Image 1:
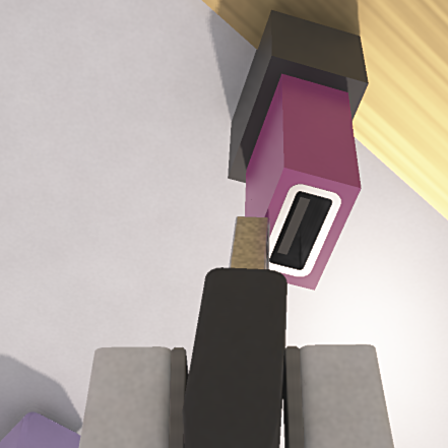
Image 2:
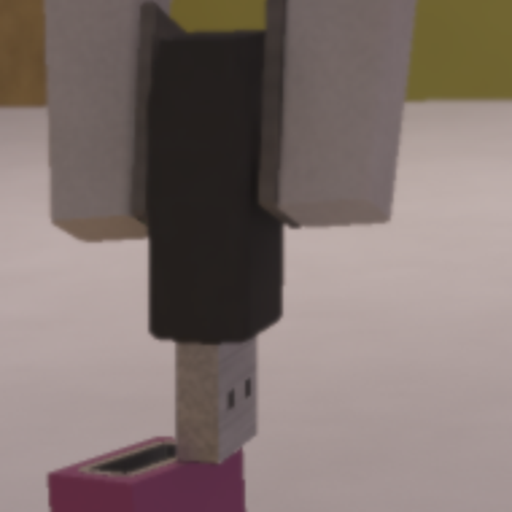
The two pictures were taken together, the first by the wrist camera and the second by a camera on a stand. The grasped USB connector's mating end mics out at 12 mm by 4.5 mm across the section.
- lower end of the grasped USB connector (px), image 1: x=252, y=252
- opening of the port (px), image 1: x=300, y=231
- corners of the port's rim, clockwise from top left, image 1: x=297, y=189, x=334, y=199, x=302, y=271, x=267, y=262
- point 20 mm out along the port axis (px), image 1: x=304, y=335
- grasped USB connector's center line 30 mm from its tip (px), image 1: x=234, y=418
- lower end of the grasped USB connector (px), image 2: x=217, y=449
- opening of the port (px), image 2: x=146, y=458
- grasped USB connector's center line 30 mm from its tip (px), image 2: x=216, y=142
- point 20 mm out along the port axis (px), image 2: x=134, y=256
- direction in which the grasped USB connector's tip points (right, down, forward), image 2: [0.05, 0.96, 0.28]
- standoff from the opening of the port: 0 mm
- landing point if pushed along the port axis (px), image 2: x=217, y=452
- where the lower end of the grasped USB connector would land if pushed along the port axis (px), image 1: x=252, y=250

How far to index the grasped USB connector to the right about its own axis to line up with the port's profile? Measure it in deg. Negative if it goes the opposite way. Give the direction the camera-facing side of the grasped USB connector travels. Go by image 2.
-17

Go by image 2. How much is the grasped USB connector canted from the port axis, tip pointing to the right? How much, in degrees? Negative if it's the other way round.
-3

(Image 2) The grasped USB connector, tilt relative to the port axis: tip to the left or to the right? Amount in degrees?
left, 3°

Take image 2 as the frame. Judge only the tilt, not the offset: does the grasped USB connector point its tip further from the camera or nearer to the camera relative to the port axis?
further

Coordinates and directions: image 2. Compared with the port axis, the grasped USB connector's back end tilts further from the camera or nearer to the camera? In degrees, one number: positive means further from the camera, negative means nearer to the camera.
-2

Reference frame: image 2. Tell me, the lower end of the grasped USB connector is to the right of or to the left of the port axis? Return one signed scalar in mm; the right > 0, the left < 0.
7
